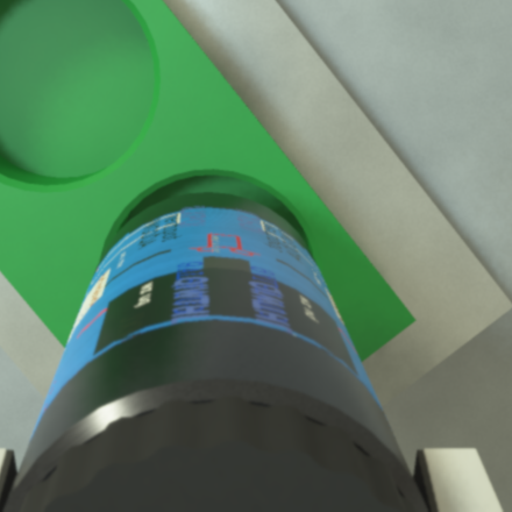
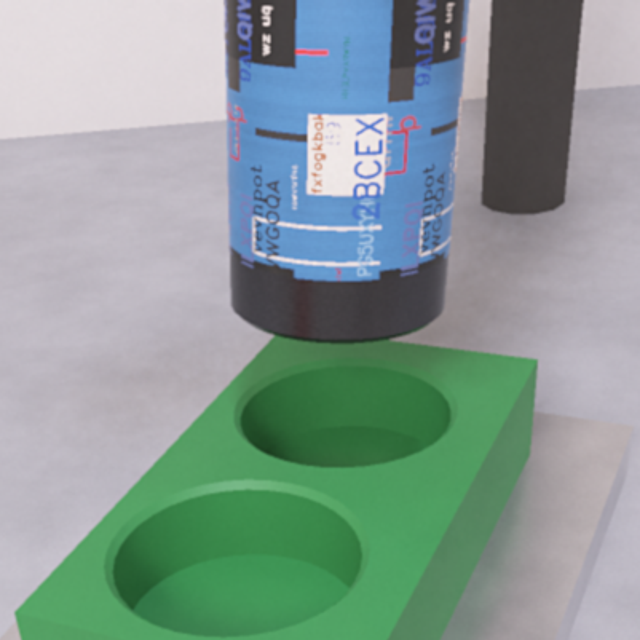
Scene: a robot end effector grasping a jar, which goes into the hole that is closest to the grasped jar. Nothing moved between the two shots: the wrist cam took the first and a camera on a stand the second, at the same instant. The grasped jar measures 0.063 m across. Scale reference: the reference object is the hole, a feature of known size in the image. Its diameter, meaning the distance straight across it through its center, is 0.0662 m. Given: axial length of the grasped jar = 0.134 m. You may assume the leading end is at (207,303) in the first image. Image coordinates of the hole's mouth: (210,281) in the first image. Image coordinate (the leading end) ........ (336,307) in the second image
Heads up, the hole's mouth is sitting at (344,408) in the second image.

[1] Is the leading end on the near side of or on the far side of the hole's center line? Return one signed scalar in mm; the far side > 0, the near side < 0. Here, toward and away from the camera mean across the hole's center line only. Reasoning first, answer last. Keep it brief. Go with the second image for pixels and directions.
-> The second image: leading end at (336,307), hole at (344,408)
The first image: leading end at (207,303), hole at (210,281)
Let g be the gap along the axis, d the offset away from the second image's camera, and s the offset to the right in the second image
s ≈ -1.4 mm
In the second image it looks 29.8 mm out along the axis: 0.88 g + 0.48 d = 29.8
In the first image it looks -0.1 mm across the axis (right is positive): 0.92 d - 0.39 s = -0.1
Solving: g = 34.2 mm, d = -0.7 mm
So: -0.7
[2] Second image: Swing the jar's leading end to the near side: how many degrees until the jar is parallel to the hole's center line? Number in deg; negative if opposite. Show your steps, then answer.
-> Leading end at (336,307)
50 mm back along its center line: (342,129)
If it were straight, that would be at (331,133)
The difference has a component of 4.4 px to the far side
At about 1.1 px/mm, that's 4.4 / 1.1 = 4.0 mm
Its back end leans asin(4.0 / 50) = 5° that way, so its leading end points to the near side
So: -5
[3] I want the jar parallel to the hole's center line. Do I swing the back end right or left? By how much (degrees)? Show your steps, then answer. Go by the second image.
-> Leading end at (336,307)
50 mm back along its center line: (342,129)
If it were straight, that would be at (331,133)
The difference has a component of 10.7 px right
At about 3.71 px/mm, that's 10.7 / 3.71 = 2.9 mm
Its back end leans asin(2.9 / 50) = 3° that way, so its leading end points left
So: 3° left
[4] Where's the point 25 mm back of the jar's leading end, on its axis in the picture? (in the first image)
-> (208,338)
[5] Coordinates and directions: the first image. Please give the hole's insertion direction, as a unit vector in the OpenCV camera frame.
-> [0.00, -0.10, 0.99]
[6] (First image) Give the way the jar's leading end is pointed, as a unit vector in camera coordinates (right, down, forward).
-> [-0.04, -0.19, 0.98]
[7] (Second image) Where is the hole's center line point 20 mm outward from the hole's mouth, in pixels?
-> (343,350)
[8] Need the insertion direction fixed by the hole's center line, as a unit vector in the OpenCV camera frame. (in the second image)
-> [0.07, 0.80, 0.60]
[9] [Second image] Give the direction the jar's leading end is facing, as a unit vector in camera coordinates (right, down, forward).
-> [0.01, 0.84, 0.54]
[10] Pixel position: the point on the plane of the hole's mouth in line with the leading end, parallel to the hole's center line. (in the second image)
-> (340,410)
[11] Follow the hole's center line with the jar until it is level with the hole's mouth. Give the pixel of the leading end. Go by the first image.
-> (210,276)
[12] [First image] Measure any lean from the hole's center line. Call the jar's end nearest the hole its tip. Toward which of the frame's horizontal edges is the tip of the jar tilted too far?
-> Toward the top edge
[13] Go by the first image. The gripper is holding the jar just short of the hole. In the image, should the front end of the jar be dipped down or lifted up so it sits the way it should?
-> down
